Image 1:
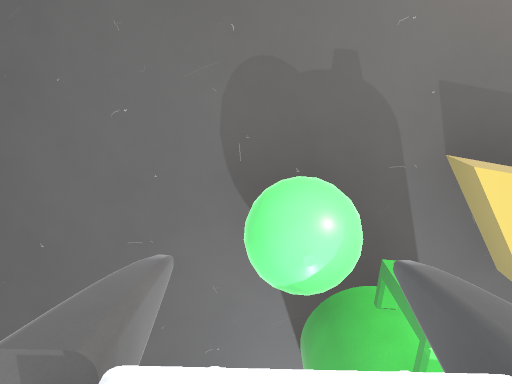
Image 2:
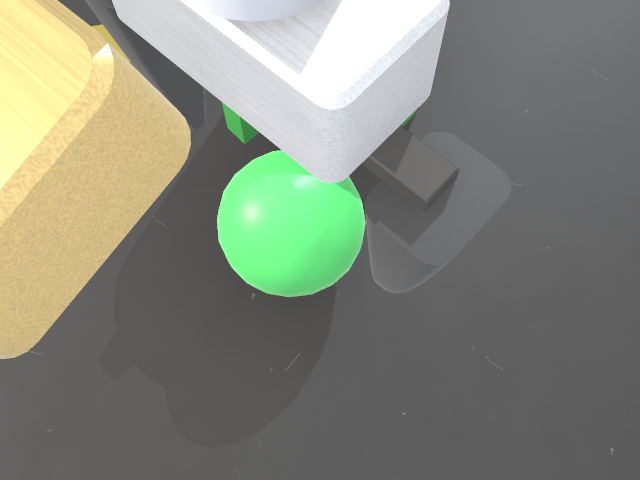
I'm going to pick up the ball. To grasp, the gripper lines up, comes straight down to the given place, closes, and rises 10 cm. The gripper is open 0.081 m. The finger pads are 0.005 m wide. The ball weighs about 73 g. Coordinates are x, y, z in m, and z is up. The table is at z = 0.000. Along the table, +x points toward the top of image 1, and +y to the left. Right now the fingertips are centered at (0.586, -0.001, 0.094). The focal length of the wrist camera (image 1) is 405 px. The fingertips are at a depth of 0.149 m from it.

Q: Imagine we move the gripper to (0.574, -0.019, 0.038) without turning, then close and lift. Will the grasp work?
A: Yes.

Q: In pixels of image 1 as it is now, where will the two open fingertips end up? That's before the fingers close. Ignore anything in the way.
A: (233, 236) and (393, 239)

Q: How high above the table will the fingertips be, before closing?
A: 0.038 m

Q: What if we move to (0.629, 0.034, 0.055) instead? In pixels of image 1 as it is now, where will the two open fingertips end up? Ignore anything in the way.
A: (105, 132) and (293, 136)

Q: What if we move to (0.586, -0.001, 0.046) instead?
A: (193, 218) and (362, 221)

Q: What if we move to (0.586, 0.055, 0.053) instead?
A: (71, 223) and (245, 226)

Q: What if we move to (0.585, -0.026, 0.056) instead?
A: (246, 229) and (422, 233)

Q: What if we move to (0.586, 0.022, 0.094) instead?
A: (110, 261) and (330, 266)
